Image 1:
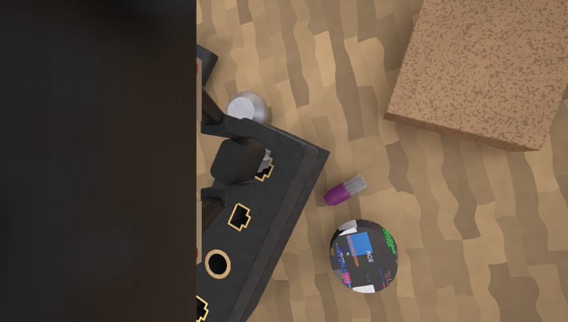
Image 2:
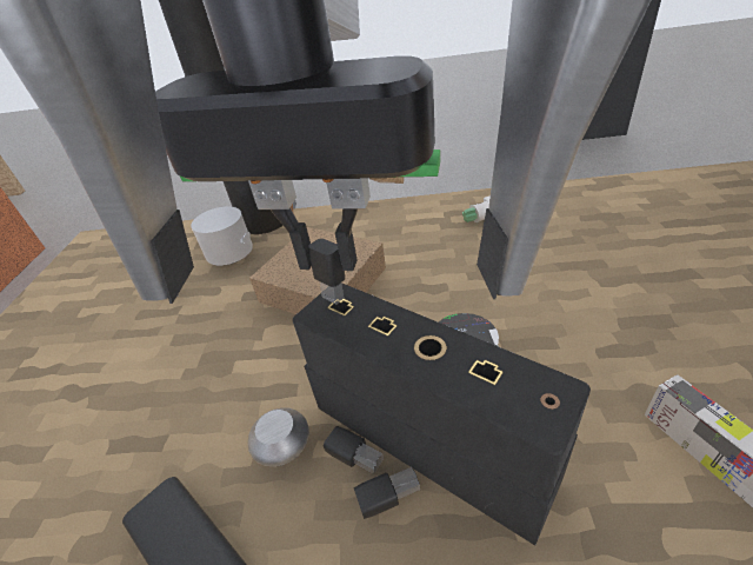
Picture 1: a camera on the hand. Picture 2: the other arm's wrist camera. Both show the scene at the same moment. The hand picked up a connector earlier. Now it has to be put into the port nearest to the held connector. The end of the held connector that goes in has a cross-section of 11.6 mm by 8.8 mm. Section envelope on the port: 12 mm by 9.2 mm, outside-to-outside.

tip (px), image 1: (261, 158)
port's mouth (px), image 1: (260, 166)
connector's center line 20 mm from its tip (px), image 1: (245, 160)
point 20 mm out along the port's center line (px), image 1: (244, 167)
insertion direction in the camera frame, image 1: [0.29, 0.00, 0.96]
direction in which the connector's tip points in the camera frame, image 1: [0.27, -0.04, 0.96]
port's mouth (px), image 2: (340, 307)
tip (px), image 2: (333, 298)
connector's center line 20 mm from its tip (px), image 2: (328, 271)
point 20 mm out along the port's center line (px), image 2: (334, 281)
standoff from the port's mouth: 5.0 mm
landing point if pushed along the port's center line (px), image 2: (334, 304)
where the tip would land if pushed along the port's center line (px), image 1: (264, 158)
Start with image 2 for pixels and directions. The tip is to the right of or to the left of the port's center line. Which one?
left
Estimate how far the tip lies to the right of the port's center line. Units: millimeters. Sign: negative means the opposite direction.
-3.0
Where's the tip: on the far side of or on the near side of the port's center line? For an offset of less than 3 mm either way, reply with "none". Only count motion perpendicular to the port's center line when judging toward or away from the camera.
far side
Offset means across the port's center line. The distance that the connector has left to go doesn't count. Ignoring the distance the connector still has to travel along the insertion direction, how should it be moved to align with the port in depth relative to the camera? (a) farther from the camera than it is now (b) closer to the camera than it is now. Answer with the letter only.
b
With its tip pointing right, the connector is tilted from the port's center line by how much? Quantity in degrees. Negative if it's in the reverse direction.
-3
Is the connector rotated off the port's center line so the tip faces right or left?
left
